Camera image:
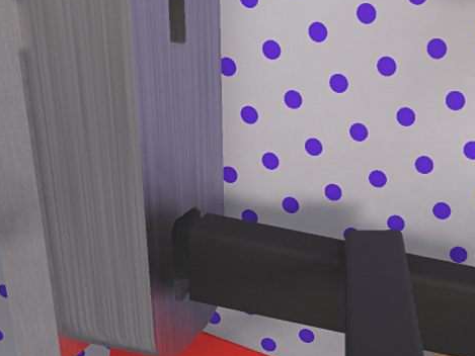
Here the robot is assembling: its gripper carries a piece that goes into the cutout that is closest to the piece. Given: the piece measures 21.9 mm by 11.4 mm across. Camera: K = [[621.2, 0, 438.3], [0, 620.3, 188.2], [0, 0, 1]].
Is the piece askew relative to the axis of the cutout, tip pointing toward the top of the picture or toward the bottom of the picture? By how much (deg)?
Up, 1 deg

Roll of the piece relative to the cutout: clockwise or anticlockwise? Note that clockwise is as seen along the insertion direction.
Anticlockwise

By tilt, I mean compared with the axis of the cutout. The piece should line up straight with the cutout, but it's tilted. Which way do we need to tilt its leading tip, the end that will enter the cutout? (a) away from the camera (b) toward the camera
a

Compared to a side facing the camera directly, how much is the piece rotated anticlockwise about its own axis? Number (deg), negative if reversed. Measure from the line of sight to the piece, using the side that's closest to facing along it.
+35
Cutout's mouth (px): (188, 254)
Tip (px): (199, 256)
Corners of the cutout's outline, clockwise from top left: (171, 223), (199, 204), (202, 281), (176, 305)
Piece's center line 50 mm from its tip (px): (387, 295)
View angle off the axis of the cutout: 63 deg
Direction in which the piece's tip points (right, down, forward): [-0.98, -0.19, 0.07]
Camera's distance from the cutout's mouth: 17.6 cm

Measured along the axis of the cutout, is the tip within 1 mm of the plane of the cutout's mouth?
No
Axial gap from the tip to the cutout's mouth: 3.9 mm
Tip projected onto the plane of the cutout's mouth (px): (185, 254)
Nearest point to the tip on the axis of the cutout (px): (202, 256)
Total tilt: 3 deg
